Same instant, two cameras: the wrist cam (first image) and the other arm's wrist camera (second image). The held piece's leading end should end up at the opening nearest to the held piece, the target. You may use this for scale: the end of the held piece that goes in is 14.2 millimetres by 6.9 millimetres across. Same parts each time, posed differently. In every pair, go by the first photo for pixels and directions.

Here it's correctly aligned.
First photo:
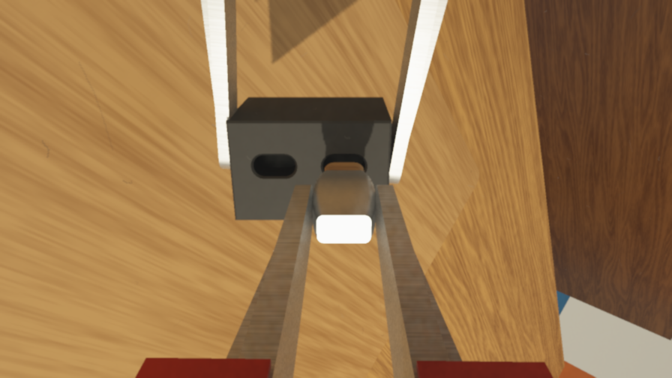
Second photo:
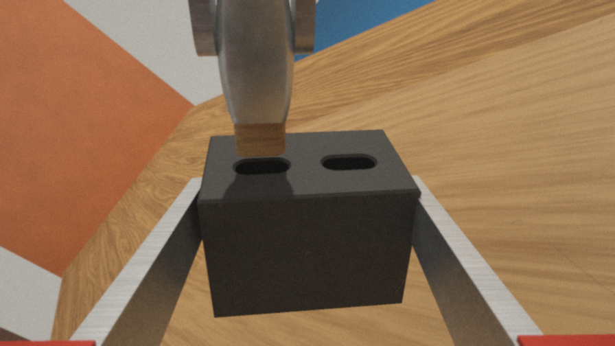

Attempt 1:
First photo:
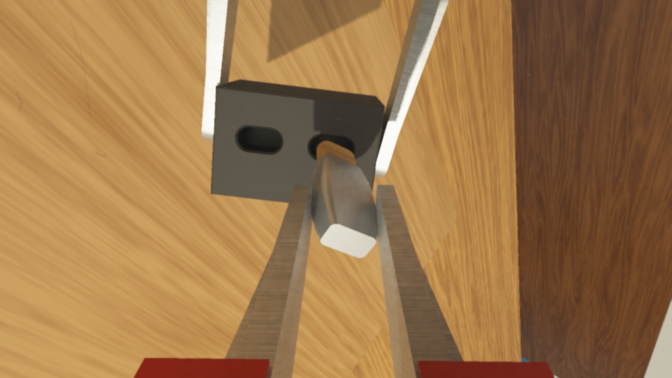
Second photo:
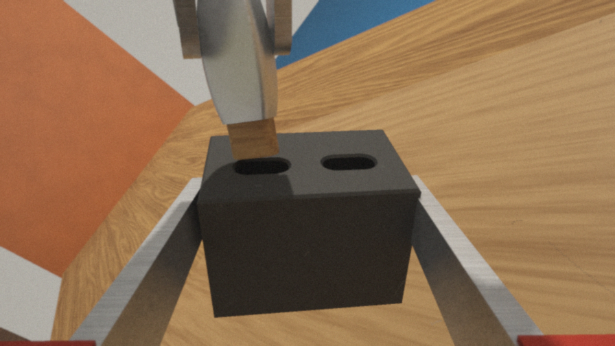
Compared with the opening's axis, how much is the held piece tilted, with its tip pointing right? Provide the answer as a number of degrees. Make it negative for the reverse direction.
-5

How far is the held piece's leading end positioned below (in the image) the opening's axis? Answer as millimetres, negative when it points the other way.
1.0

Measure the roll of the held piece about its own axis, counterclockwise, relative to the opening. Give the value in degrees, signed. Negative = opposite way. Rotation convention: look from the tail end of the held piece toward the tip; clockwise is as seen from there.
-23

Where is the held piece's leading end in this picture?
(335, 153)

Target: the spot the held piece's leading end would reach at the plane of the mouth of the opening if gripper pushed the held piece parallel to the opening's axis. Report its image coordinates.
(335, 151)

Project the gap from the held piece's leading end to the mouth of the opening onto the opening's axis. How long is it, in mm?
2.8 mm

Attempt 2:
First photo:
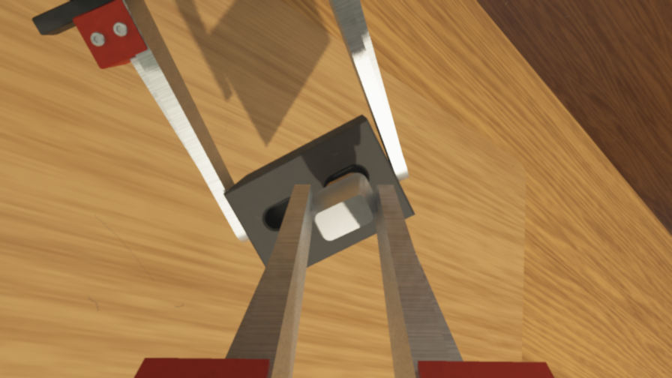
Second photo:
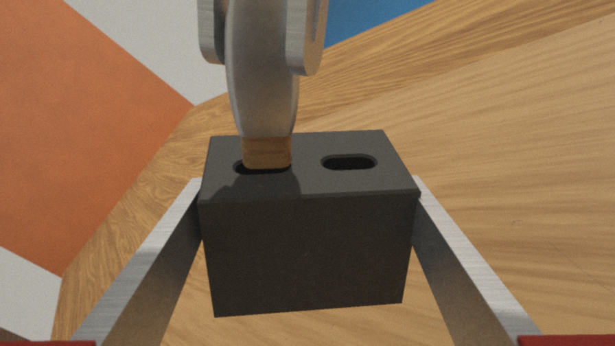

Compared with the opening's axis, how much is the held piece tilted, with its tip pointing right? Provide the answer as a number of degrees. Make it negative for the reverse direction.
0

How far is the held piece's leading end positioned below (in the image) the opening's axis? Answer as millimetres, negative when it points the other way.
1.4

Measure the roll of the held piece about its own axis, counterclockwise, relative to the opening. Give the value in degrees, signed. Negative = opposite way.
-1

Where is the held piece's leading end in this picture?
(343, 186)

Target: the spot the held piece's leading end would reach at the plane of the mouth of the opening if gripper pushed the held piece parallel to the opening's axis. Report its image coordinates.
(343, 186)

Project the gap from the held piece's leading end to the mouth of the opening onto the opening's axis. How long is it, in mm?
0.4 mm

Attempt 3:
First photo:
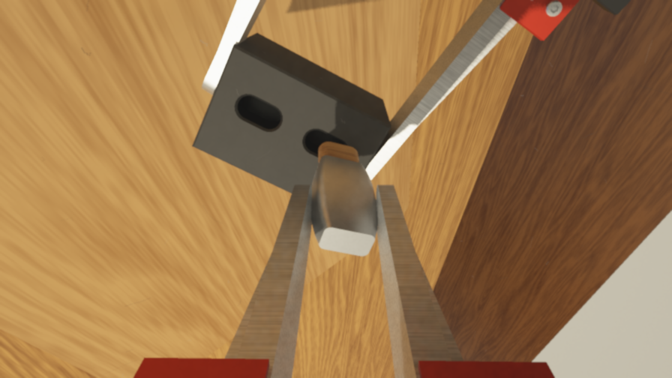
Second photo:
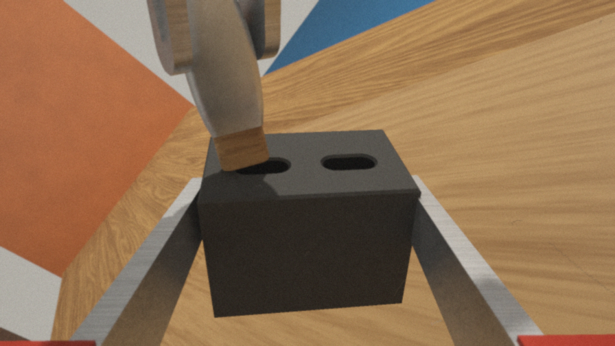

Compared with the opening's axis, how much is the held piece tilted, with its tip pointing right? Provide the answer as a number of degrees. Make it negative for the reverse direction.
-6

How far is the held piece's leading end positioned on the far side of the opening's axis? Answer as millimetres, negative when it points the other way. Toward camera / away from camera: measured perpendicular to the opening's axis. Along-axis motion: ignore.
0.9

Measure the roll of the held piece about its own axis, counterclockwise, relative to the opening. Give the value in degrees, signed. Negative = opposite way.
10

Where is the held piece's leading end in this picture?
(338, 151)

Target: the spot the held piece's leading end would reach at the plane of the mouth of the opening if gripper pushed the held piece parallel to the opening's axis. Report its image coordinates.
(338, 150)

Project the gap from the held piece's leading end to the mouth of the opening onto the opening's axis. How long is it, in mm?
1.5 mm

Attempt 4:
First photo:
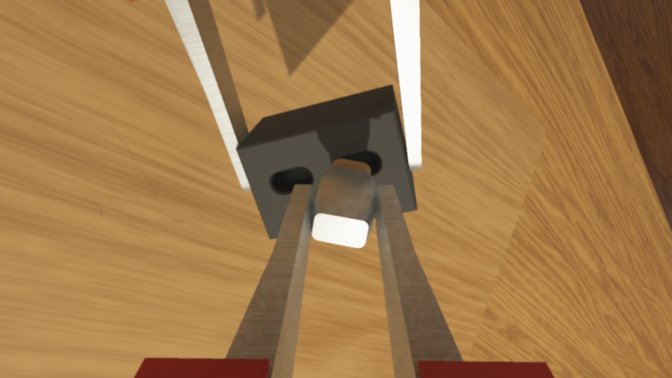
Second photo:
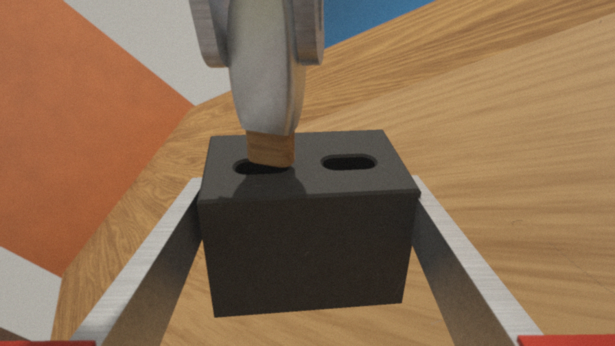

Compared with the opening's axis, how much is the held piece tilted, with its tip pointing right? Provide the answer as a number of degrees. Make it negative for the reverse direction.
0

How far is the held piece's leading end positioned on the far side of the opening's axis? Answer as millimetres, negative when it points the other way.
0.9

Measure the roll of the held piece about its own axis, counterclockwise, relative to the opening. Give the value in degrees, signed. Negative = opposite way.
-24

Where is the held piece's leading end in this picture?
(351, 169)

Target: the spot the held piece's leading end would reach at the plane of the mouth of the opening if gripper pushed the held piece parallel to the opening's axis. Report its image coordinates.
(351, 167)

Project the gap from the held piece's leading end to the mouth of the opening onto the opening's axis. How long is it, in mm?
1.9 mm
